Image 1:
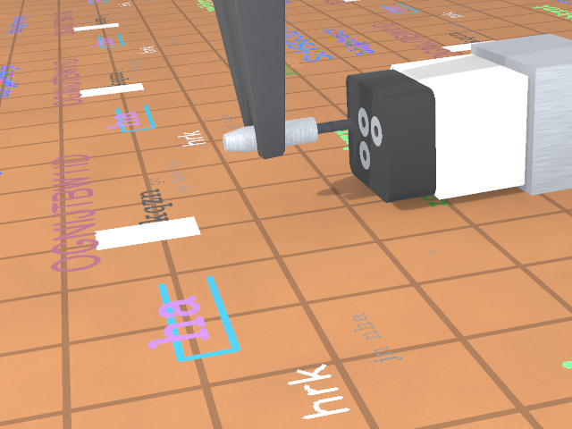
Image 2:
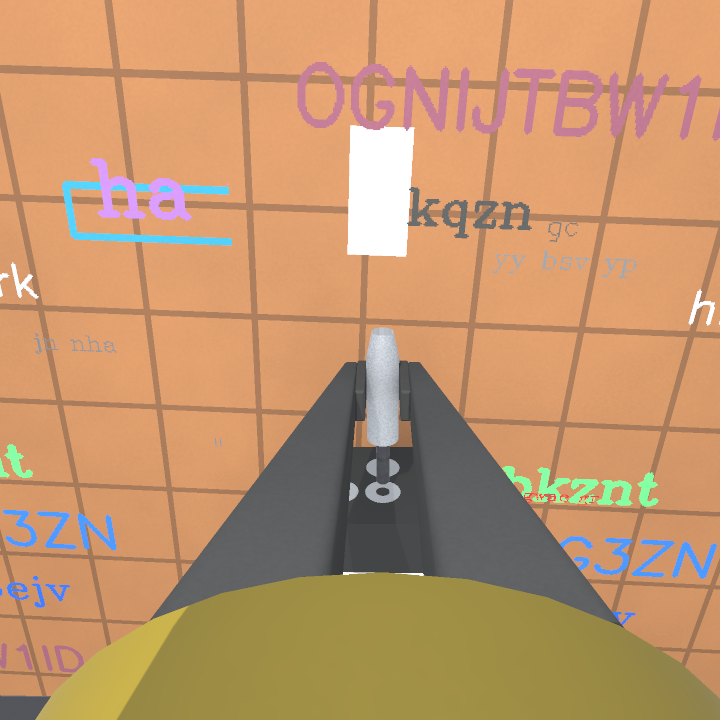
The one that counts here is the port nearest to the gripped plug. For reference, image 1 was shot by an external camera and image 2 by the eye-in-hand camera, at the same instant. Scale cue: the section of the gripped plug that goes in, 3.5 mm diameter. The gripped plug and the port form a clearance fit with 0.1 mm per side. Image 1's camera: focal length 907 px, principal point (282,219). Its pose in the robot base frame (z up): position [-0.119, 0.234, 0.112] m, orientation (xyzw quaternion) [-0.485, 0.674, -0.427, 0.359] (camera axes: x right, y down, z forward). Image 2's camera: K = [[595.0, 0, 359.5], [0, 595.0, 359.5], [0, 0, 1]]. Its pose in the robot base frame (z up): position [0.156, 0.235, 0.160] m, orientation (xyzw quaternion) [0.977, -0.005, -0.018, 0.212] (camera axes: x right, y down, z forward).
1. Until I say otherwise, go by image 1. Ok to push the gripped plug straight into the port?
Yes. It's lined up and straight, so guide it straight in.
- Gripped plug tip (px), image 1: (354,123)
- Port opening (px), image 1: (363,122)
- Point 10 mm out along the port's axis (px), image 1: (335,126)
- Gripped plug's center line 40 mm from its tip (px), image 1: (237,140)
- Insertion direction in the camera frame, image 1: [0.96, -0.17, 0.23]
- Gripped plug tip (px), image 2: (382,481)
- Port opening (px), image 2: (382,491)
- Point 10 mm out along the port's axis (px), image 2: (382,461)
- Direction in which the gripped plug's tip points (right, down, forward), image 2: [0.02, 0.91, 0.41]
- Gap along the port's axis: 3.4 mm
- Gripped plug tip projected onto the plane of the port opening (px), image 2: (382,492)
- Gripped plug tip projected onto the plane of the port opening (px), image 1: (363,121)
